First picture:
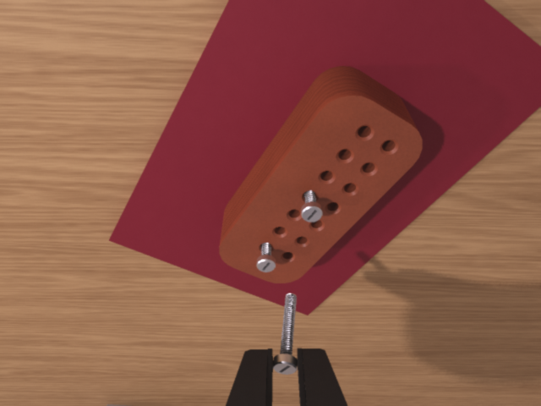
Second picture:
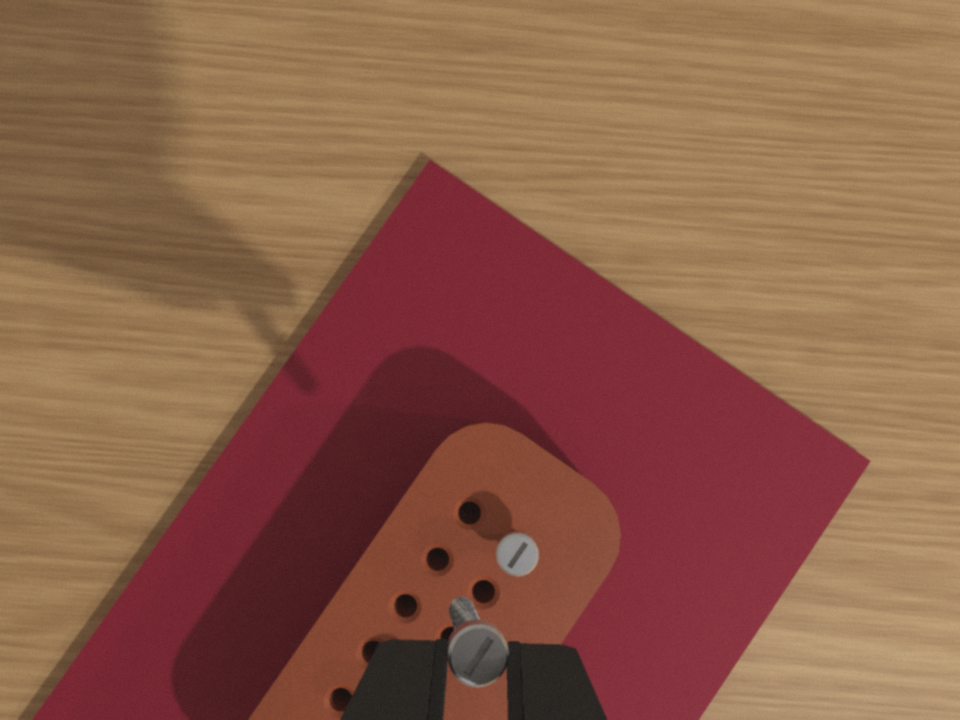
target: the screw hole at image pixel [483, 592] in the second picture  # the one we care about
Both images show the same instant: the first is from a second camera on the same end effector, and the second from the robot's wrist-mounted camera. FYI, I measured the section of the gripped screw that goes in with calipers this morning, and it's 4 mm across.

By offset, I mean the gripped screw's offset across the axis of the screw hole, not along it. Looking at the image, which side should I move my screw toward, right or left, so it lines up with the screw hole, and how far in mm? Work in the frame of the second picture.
Right, 3.4 mm

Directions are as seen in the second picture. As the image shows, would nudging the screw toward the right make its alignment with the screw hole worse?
No

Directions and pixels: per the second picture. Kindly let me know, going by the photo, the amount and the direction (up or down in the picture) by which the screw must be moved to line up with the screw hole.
Down, 3.7 mm

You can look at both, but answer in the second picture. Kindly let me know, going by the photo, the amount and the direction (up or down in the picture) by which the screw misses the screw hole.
Up, 3.7 mm

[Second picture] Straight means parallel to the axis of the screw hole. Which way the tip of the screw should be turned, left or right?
It should be turned to the right.

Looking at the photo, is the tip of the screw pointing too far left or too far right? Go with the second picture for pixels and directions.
It's pointing too far left.
